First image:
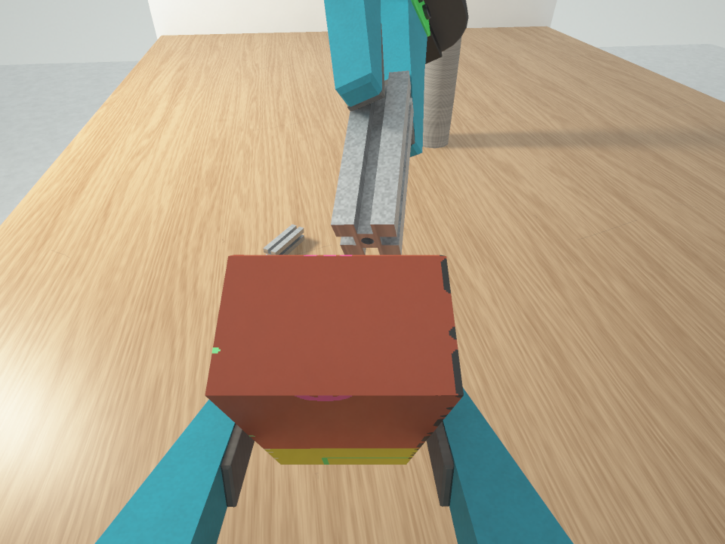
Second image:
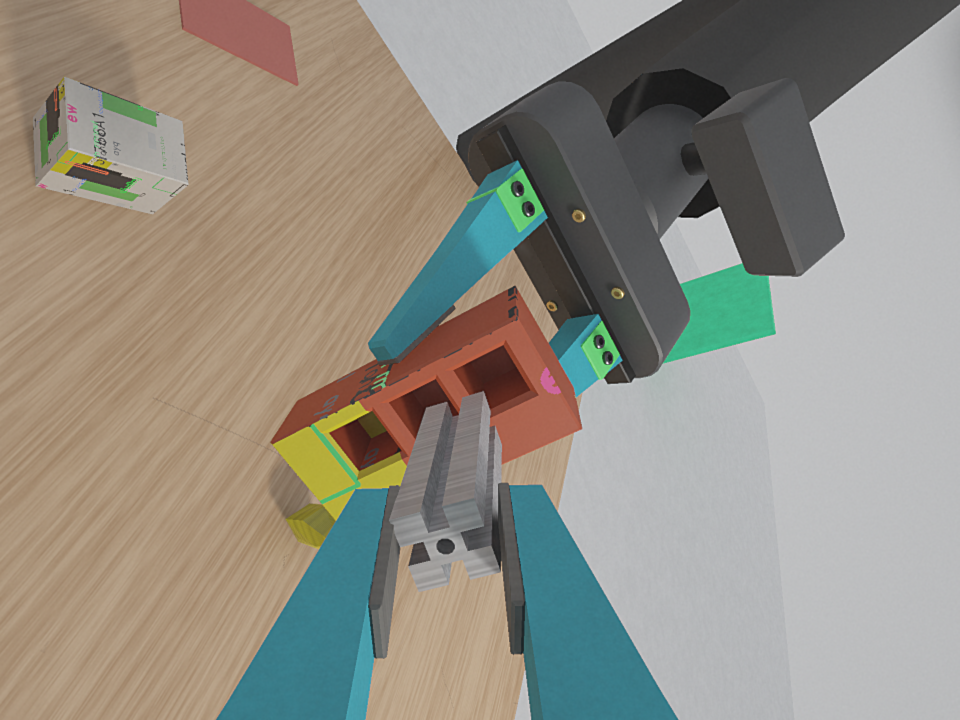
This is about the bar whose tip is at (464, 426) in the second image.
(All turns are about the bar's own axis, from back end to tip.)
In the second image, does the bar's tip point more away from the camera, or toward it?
away

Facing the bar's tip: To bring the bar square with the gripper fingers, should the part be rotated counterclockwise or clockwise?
counterclockwise

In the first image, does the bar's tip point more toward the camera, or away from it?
toward

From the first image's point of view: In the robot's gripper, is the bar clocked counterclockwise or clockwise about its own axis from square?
clockwise

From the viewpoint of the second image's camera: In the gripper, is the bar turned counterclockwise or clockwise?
counterclockwise

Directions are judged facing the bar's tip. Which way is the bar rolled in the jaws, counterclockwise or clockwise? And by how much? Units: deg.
clockwise, 17°
